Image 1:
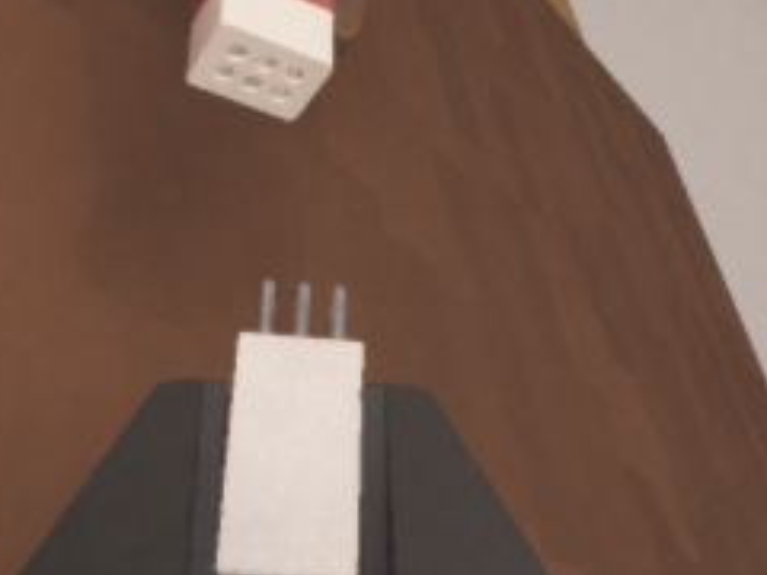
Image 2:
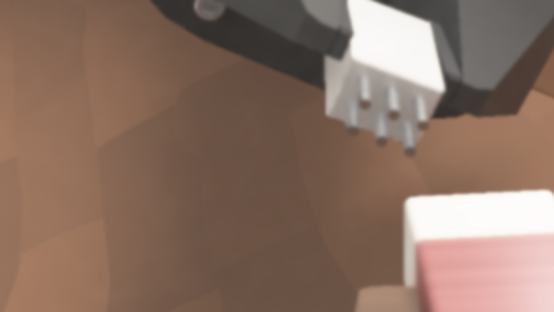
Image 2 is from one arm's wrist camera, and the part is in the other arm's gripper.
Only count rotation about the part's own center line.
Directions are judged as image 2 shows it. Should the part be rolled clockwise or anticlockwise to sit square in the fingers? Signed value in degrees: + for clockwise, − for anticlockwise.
3

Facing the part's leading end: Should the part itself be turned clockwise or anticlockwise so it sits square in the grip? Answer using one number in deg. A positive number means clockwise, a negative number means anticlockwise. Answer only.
3

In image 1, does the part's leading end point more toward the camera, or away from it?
away
